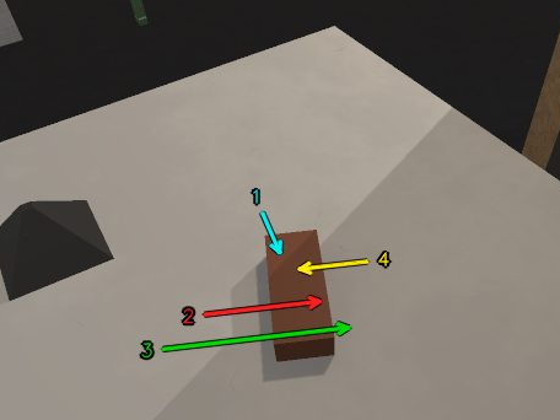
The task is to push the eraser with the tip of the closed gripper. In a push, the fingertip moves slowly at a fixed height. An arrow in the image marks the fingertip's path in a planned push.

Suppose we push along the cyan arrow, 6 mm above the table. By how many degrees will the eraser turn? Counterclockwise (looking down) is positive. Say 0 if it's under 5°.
0
